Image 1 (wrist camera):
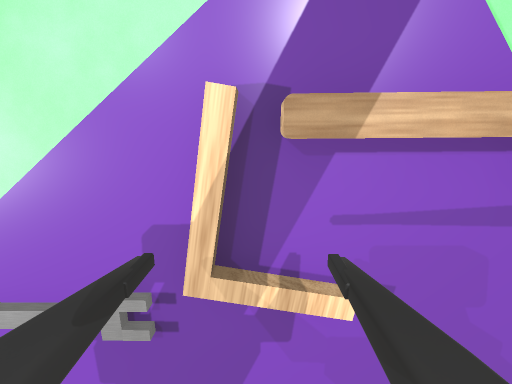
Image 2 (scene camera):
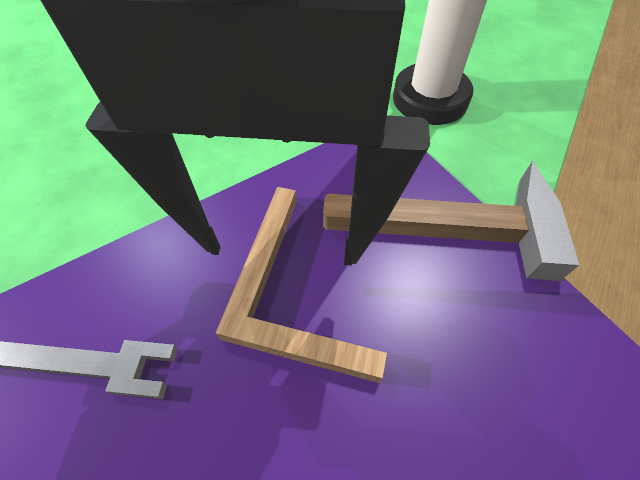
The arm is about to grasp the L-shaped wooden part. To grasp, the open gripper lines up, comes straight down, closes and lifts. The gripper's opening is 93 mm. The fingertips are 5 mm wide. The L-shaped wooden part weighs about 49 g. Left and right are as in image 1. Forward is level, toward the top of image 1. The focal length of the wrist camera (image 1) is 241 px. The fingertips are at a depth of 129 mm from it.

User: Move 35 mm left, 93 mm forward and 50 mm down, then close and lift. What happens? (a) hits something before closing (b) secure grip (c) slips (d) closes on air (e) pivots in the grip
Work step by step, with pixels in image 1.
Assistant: Open fingertips: (119, 91) and (261, 90)
Their height above the table: 5 mm
Way in: clear.
The fingers overlap it by 12 mm from their tips.
Width at the pads: 18 mm
Once gripped, the pads press on it head-on.
Weight: about 49 g
Center of mass: (241, 240), 105 mm horizontally from the middle of where it's gripped
The pads can hold that.
Answer: b
